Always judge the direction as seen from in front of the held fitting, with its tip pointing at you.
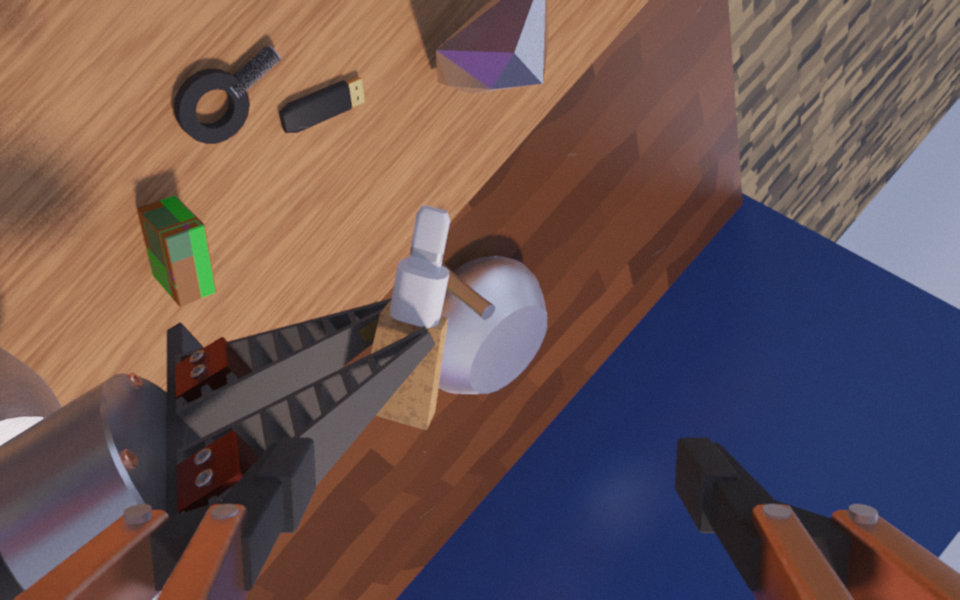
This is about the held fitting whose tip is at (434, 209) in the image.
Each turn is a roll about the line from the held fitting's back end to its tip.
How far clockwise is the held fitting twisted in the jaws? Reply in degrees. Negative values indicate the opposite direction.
31

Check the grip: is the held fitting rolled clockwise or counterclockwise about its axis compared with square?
clockwise
